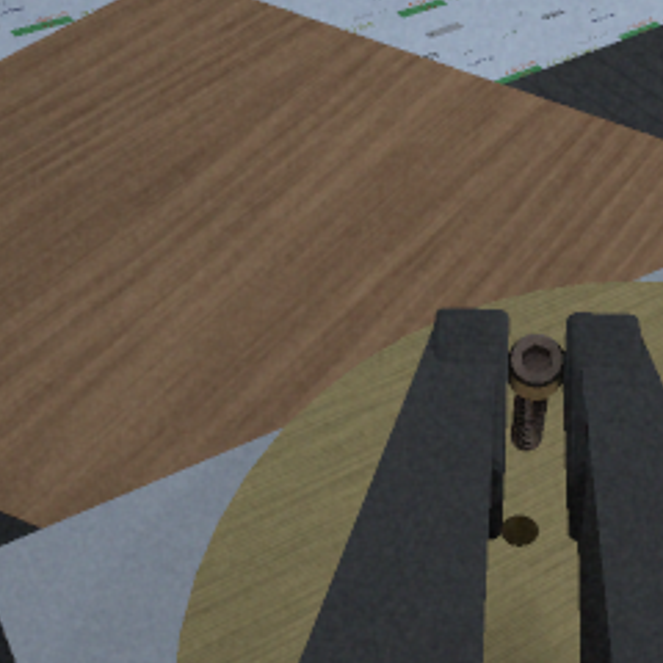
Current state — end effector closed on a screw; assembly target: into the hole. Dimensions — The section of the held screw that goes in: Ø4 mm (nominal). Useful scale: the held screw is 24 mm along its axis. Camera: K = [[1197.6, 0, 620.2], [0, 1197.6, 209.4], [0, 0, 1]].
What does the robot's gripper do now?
Tilt the screw's top 22° away from the camera, pivoting on its leading end. Shift the screw 1 mm away from the camera. Then guide it straight in.
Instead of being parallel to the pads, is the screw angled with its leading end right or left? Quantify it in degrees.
0°
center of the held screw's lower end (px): (526, 436)
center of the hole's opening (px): (519, 530)
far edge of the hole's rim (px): (520, 515)
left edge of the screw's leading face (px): (510, 435)
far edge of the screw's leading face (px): (527, 421)
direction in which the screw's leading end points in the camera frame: [-0.11, 0.51, 0.85]
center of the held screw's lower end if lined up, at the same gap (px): (526, 431)
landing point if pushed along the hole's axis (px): (519, 536)
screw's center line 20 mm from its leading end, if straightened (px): (535, 317)
